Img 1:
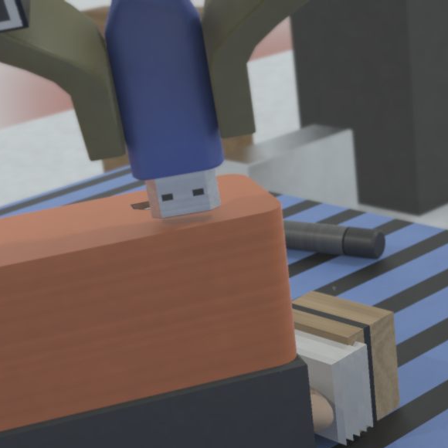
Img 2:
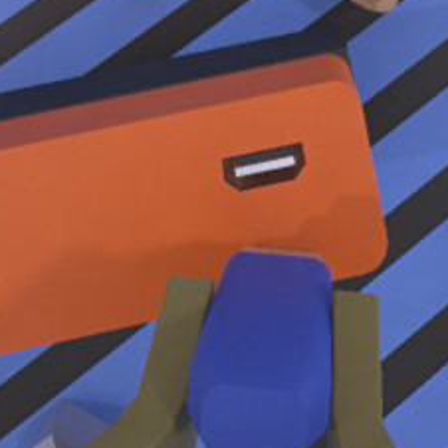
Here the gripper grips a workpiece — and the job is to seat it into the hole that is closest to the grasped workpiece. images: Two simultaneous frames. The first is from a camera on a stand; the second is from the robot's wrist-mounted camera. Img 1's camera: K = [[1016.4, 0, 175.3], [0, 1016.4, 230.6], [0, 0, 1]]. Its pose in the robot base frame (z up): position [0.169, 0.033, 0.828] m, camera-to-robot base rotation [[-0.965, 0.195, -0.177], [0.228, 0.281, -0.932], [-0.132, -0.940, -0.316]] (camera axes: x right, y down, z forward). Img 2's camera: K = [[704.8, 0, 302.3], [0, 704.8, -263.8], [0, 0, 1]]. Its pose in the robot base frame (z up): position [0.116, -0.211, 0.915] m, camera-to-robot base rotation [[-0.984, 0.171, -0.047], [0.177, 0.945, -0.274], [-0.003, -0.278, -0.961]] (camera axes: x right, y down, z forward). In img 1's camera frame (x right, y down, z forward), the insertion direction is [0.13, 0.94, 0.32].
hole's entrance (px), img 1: (167, 201)
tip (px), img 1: (186, 211)
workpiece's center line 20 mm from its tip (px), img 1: (168, 114)
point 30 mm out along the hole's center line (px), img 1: (148, 62)
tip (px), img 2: (281, 263)
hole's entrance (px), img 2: (264, 167)
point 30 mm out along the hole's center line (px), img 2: (253, 231)
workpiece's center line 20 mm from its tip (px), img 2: (271, 321)
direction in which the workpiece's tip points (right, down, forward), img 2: [0.05, 0.28, 0.96]
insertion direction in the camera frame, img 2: [0.00, 0.28, 0.96]
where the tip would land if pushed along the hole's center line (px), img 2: (281, 259)
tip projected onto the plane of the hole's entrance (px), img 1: (187, 219)

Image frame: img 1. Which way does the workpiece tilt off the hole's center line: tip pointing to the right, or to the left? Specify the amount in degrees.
3 deg right

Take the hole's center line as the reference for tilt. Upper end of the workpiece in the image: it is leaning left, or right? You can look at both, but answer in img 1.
left

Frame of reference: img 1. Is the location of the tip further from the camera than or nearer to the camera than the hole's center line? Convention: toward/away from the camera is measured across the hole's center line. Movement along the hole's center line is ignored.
nearer

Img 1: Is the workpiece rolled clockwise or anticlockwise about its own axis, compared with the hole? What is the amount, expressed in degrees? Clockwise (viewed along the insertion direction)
14 deg clockwise

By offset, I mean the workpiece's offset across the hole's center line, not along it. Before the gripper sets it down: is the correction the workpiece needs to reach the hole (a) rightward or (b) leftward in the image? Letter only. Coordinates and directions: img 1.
b

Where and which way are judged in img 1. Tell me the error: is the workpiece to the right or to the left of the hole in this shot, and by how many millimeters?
To the right, 3.5 millimeters
